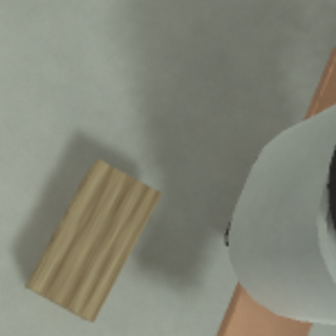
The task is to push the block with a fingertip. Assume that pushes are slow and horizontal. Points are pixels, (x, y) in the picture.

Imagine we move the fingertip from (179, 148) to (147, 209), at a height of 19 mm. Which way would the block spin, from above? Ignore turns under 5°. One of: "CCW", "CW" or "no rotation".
CW
